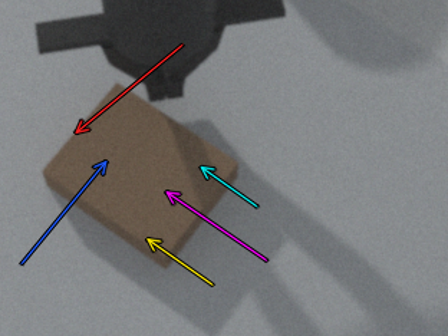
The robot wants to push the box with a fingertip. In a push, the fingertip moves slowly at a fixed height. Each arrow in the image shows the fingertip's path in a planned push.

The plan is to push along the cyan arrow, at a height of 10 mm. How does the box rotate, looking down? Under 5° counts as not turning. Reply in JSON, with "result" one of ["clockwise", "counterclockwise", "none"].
{"result": "counterclockwise"}
